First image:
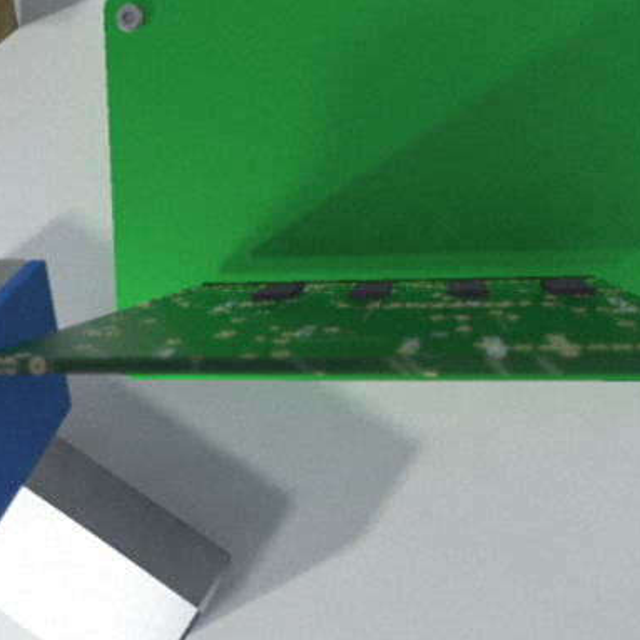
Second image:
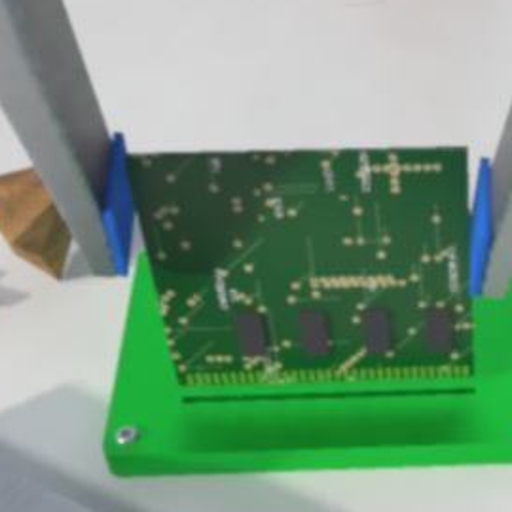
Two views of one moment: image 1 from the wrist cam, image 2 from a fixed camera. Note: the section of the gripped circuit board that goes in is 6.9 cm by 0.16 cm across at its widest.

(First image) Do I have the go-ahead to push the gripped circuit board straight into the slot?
Yes. It's lined up and straight, so slide it straight in.
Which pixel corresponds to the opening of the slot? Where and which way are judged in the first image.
(390, 284)
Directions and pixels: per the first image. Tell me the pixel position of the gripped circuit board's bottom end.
(388, 287)
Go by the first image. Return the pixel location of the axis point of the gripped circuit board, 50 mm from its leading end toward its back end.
(358, 335)
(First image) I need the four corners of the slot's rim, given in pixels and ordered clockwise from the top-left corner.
(206, 282), (589, 275), (589, 287), (207, 293)
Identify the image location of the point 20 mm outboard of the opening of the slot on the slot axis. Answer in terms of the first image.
(382, 297)
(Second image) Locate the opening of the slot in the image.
(329, 395)
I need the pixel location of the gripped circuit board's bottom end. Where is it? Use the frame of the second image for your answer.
(327, 379)
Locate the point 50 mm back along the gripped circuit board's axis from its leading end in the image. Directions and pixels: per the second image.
(305, 214)
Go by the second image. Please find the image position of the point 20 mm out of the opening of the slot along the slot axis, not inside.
(321, 334)
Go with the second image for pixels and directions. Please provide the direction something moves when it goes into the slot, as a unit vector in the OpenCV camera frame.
[-0.03, 0.66, 0.75]
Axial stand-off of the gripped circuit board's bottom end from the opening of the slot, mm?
5.3 mm
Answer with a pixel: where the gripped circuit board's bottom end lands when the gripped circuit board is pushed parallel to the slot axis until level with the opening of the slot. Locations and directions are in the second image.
(329, 395)
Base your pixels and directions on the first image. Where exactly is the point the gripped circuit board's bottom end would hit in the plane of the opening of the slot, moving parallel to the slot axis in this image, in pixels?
(390, 284)
